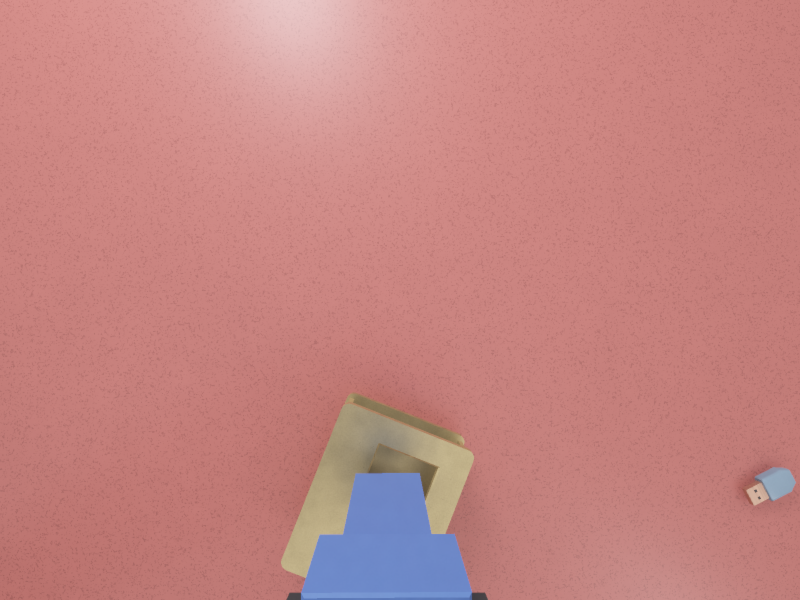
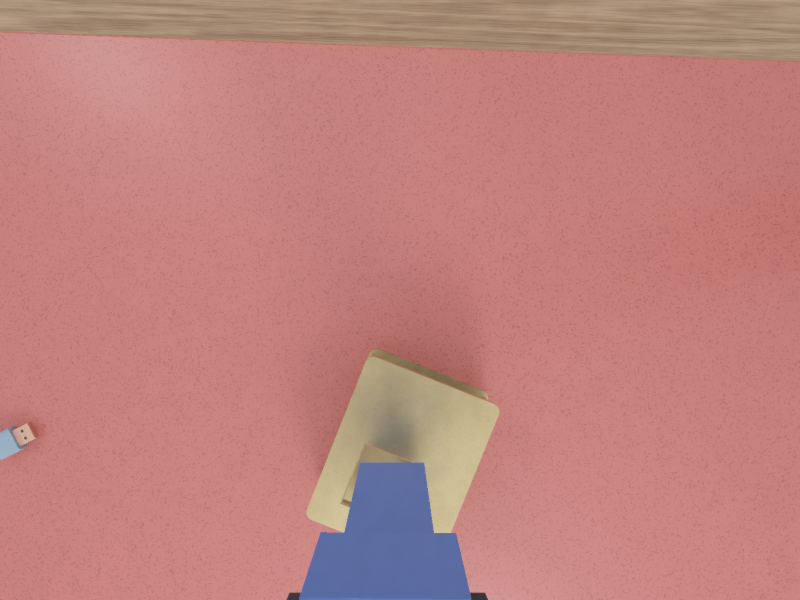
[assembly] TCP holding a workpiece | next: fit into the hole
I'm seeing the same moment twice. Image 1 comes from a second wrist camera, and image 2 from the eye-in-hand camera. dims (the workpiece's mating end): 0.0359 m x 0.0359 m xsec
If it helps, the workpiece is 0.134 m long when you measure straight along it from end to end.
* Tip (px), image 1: [387, 505]
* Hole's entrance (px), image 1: [397, 486]
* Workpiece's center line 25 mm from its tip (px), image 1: [387, 524]
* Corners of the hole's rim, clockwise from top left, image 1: [379, 445], [438, 468], [415, 527], [356, 504]
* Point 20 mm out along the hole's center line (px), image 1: [397, 498]
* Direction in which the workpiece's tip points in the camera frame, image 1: [-0.01, 0.03, 1.00]
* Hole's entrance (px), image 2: [383, 485]
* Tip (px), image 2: [392, 494]
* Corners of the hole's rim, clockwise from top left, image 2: [365, 444], [424, 467], [400, 526], [342, 502]
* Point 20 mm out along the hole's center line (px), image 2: [381, 499]
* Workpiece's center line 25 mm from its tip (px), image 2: [391, 514]
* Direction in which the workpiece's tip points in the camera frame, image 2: [0.01, -0.03, 1.00]
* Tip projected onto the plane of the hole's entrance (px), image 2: [392, 479]
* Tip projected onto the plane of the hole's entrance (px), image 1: [387, 492]

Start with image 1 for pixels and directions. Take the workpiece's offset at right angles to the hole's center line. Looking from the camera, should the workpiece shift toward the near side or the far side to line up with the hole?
Near side

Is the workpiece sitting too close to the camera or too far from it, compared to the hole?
Too far

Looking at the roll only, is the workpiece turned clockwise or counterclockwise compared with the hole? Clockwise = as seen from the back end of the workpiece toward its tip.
Counterclockwise

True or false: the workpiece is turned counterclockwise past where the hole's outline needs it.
True

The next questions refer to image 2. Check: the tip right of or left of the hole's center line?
Right

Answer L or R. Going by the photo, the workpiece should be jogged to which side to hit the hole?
L
